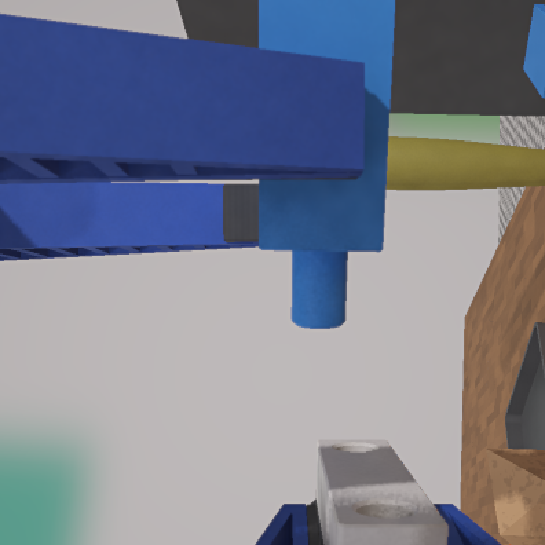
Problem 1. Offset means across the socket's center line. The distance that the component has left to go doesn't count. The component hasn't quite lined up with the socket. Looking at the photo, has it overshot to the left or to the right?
It has overshot to the left.

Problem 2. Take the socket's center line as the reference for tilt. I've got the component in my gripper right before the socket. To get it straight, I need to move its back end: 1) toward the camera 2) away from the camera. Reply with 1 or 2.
2

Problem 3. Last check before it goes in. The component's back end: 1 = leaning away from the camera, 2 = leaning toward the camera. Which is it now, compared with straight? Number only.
2

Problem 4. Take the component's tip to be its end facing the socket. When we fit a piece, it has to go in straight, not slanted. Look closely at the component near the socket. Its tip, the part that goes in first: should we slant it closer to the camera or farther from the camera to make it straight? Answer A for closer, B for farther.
A

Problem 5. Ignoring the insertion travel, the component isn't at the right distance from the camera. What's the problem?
It's too far from the camera.

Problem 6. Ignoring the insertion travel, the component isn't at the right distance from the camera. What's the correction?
Bring it closer to the camera.

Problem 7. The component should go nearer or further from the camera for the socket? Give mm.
Nearer, 3.6 mm.
